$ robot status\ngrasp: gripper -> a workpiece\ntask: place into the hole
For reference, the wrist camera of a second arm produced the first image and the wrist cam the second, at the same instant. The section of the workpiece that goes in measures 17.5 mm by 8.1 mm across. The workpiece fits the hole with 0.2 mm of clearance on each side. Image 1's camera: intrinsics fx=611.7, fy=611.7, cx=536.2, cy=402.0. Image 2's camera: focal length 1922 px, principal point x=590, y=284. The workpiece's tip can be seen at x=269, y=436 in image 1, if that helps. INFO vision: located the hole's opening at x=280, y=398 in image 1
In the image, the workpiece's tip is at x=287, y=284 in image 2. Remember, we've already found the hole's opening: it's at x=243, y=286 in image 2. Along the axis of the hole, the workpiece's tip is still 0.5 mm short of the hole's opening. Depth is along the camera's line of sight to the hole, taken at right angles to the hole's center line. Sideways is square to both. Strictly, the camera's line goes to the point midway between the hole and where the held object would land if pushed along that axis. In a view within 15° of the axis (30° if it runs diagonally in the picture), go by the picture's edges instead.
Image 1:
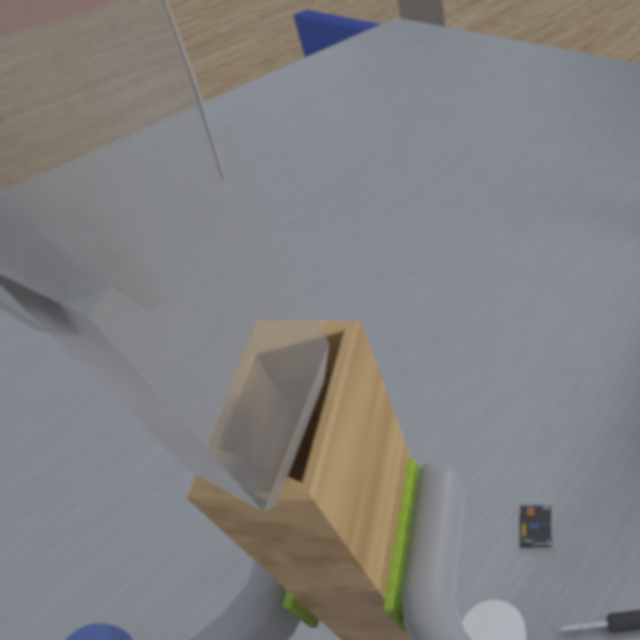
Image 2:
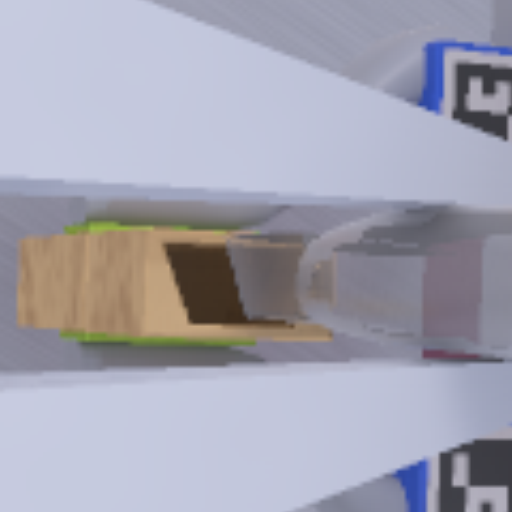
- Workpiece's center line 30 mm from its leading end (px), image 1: x=53, y=134
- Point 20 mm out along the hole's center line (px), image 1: x=178, y=235
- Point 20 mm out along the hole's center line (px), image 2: x=311, y=286
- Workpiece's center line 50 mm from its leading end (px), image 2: x=493, y=285
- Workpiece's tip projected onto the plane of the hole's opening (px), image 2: x=285, y=284
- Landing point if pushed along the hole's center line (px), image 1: x=271, y=439

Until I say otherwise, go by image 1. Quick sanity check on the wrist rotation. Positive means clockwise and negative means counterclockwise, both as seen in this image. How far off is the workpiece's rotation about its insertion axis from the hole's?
4°

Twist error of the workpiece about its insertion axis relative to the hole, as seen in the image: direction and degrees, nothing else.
clockwise 4°

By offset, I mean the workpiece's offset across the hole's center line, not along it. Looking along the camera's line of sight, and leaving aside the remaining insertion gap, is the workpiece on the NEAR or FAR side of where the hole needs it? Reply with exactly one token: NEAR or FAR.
NEAR

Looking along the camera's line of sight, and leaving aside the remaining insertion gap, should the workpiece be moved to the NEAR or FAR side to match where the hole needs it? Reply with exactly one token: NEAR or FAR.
FAR

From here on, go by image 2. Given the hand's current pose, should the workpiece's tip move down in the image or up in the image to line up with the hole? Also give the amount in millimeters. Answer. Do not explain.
0 mm
